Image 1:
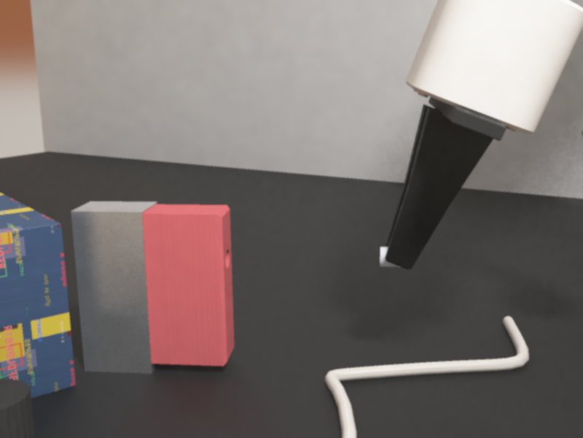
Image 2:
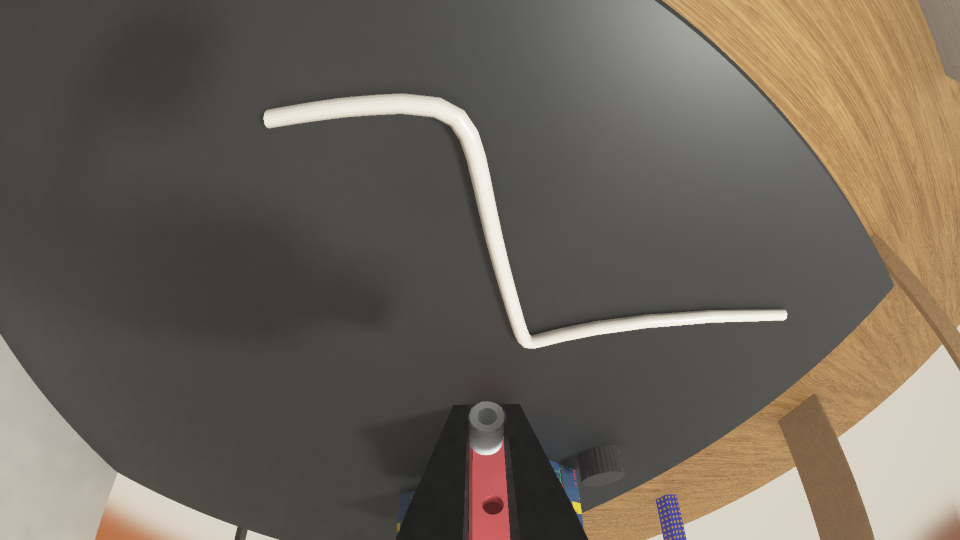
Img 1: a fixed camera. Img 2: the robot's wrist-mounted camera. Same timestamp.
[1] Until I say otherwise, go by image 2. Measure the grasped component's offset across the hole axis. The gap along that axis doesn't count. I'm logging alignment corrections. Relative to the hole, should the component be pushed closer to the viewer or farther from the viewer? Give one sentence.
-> It should be pushed farther from the viewer.
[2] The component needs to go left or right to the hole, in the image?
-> Right
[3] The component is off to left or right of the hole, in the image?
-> Left
